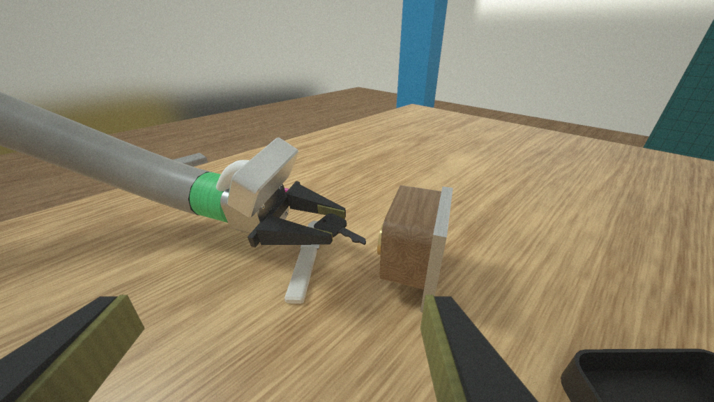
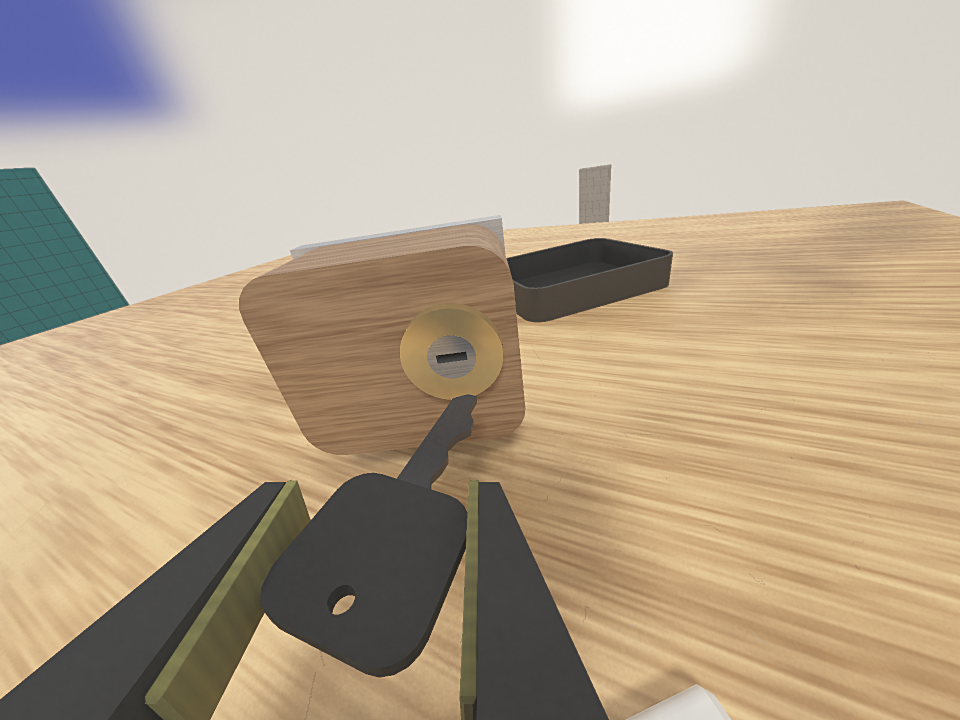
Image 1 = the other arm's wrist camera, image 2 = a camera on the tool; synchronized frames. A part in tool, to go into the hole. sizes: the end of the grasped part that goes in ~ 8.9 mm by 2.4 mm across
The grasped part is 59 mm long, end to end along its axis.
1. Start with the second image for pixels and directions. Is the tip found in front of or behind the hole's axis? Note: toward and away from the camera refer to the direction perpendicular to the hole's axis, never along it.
Behind
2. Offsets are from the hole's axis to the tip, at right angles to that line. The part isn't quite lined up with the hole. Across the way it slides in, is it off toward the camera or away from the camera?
away
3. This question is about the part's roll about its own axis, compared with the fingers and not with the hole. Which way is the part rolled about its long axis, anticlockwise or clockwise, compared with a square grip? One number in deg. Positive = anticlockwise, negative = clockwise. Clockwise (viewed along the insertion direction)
0
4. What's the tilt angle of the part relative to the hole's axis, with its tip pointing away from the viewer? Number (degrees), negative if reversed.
-5
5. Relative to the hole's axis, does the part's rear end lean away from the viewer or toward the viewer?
Away
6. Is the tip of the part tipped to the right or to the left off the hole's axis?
Right
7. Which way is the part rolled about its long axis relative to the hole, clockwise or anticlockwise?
Clockwise
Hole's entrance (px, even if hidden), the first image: [381, 238]
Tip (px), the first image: [365, 243]
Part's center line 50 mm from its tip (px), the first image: [327, 223]
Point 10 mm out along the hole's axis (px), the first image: [371, 235]
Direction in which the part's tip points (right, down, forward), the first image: [0.77, 0.33, -0.54]
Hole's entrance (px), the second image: [451, 357]
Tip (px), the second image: [472, 398]
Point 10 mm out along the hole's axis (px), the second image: [449, 374]
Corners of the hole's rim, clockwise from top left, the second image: [435, 355], [466, 351], [467, 359], [437, 363]
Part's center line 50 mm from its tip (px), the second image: [359, 579]
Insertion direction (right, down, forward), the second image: [-0.01, -0.51, 0.86]
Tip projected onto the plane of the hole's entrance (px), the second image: [473, 371]
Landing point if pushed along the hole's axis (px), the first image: [379, 246]
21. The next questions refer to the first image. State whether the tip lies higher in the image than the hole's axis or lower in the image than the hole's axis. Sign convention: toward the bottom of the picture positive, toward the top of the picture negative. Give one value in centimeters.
+0.8
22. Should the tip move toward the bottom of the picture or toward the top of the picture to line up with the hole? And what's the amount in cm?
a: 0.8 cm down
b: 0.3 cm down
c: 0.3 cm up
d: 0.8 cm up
d
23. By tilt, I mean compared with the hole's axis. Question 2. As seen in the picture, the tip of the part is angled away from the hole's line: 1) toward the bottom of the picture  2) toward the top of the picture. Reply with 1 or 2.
1
